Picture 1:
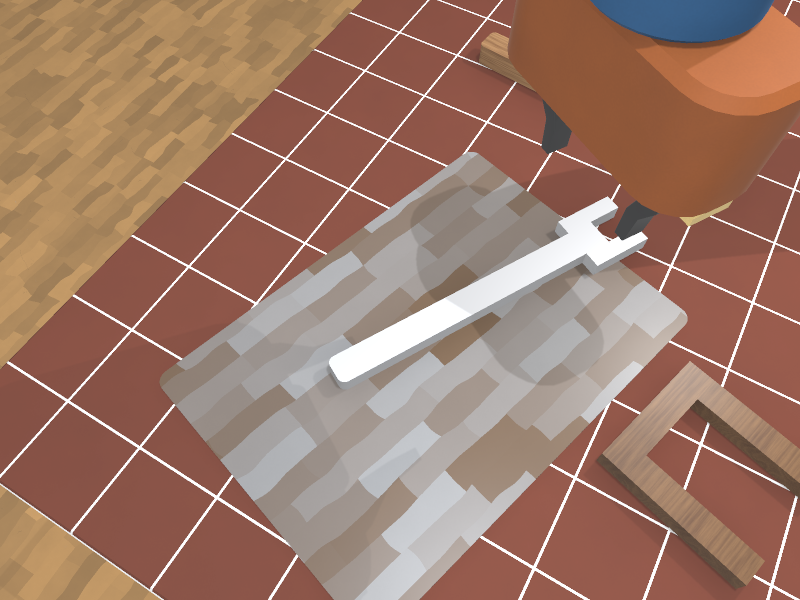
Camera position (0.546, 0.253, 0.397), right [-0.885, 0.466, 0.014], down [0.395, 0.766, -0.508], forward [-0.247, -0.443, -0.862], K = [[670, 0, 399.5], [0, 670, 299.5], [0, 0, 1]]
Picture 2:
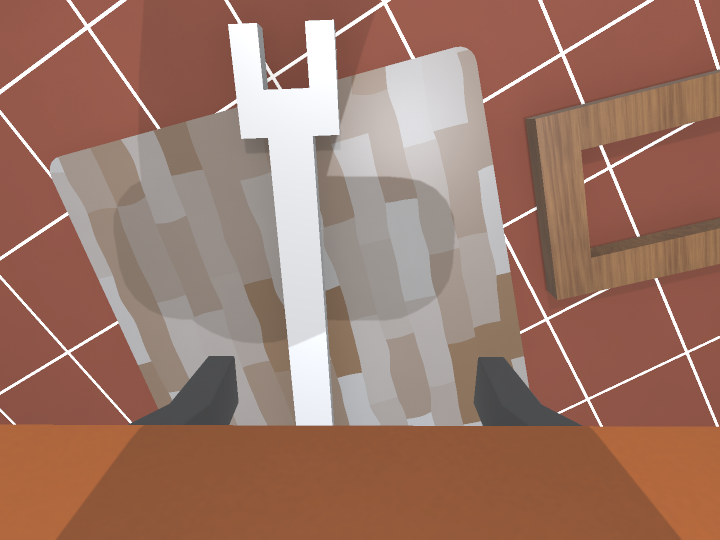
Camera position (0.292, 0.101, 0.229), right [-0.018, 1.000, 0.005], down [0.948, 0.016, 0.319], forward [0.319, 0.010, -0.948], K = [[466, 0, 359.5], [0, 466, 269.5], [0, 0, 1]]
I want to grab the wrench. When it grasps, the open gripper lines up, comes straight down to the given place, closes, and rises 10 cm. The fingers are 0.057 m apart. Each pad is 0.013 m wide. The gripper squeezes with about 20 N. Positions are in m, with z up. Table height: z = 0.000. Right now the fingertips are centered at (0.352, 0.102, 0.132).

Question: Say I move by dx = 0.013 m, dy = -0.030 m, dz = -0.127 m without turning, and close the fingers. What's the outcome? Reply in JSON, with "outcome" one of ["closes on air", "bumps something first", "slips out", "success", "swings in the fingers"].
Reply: {"outcome": "success"}

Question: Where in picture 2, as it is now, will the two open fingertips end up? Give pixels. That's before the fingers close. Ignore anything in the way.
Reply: (240, 265) and (353, 266)

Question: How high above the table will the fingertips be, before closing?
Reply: 0.005 m
